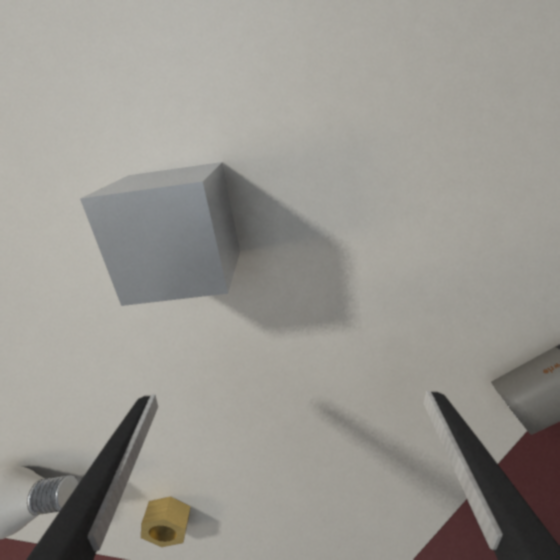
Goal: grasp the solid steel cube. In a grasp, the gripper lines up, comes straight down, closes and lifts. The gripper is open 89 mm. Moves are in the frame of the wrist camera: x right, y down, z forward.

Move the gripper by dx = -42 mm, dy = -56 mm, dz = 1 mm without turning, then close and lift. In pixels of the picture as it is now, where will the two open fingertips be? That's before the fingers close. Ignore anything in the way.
(35, 233) and (297, 227)

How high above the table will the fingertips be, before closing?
21 mm

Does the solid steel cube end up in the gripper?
Yes.

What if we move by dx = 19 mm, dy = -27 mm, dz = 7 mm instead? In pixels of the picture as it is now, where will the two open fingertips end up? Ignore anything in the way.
(218, 318) and (471, 314)

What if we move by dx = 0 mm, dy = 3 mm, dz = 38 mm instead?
(186, 378) and (389, 375)

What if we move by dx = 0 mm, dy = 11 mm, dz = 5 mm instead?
(162, 426) and (418, 423)
